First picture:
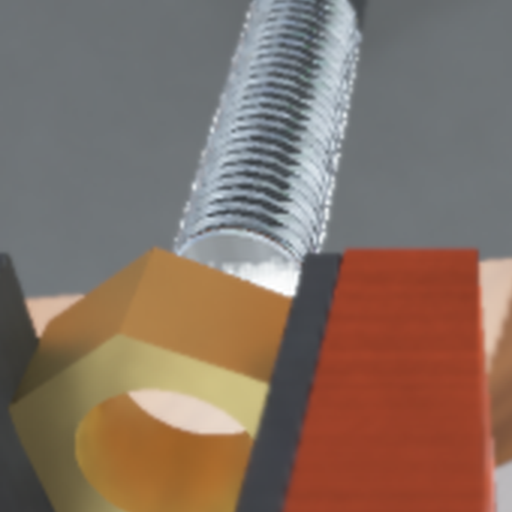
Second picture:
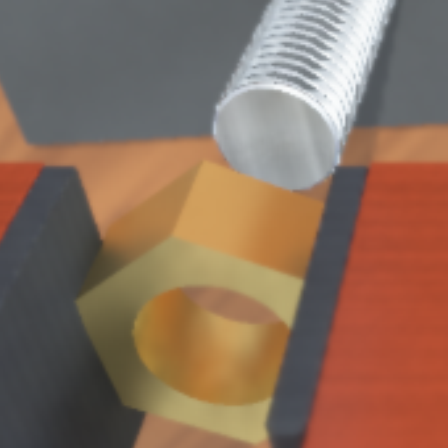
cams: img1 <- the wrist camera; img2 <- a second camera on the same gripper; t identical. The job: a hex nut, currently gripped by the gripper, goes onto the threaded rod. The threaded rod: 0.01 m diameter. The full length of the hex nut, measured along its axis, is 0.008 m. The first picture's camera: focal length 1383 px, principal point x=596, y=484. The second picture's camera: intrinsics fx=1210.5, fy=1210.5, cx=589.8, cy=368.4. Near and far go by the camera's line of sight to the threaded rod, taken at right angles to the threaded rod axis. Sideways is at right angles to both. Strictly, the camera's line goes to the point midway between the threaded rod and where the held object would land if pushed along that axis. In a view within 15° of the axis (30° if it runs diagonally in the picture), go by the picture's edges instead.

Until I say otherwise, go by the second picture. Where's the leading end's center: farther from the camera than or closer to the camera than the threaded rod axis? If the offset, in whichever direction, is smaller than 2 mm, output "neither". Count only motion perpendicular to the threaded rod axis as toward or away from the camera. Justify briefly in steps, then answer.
The second picture: leading end at x=244, y=267, threaded rod at x=276, y=141
The first picture: leading end at x=201, y=369, threaded rod at x=239, y=289
Let g be the gap along the axis, d the offset away from the second picture's camera, and s the offset to the right in the second picture
s ≈ 1.3 mm
In the second picture it looks 9.1 mm out along the axis: 0.57 g + 0.82 d - 0.01 s = 9.1
In the first picture it looks 5.4 mm out along the axis: 0.62 g - 0.78 d - 0.09 s = 5.4
Solving: g = 12.2 mm, d = 2.6 mm
Final answer: farther
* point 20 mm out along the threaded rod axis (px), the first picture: x=188, y=491
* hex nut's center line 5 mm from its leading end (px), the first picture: x=183, y=422
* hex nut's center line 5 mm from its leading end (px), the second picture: x=228, y=313
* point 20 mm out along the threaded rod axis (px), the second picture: x=206, y=305
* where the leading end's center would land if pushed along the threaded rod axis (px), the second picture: x=282, y=172
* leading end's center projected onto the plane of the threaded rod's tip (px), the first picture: x=231, y=255
